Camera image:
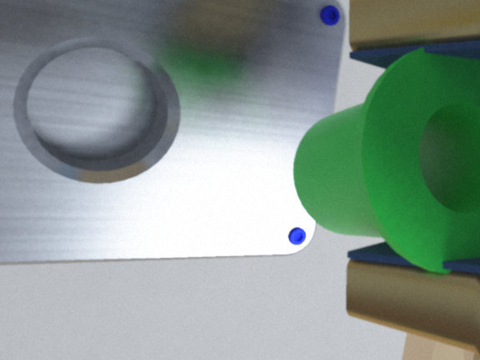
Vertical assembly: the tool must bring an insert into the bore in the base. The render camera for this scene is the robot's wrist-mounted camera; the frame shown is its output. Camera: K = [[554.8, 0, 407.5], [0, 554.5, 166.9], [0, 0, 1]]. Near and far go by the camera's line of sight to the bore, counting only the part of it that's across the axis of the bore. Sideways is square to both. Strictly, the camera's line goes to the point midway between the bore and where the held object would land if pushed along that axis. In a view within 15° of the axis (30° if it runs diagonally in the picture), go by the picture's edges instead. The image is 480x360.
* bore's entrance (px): (103, 112)
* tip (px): (352, 173)
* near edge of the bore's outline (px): (36, 77)
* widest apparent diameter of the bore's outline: 143 px
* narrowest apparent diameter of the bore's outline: 125 px
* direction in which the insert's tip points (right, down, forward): [-0.52, 0.07, 0.85]
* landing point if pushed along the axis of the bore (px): (275, 139)
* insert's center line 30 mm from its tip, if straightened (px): (461, 221)
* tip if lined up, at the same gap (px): (134, 144)
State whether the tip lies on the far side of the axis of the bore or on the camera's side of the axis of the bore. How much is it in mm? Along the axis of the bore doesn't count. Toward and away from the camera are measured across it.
far side, 32.6 mm
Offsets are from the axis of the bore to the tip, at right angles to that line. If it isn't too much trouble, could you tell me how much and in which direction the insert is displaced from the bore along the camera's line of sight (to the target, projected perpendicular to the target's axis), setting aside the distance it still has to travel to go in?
32.6 mm away from the camera
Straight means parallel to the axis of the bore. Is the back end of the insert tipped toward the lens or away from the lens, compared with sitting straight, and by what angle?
Toward the lens, 11°
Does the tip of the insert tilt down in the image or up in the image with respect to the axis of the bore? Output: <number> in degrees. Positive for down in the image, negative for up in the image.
12
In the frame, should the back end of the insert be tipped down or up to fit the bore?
down
